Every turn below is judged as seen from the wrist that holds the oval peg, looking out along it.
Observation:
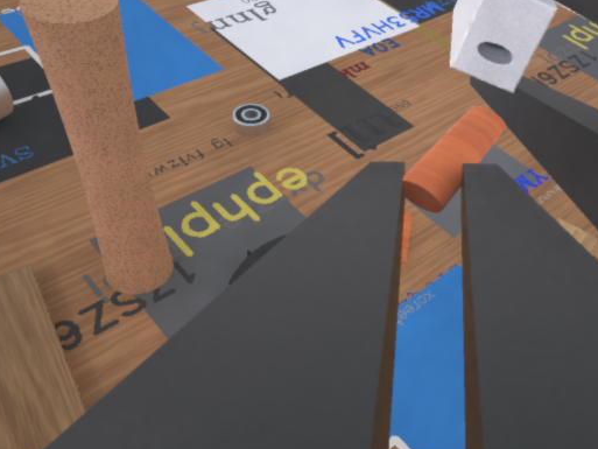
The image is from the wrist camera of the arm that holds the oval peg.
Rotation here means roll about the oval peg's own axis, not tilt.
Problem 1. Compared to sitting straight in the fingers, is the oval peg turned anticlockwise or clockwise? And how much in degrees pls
clockwise, 24°
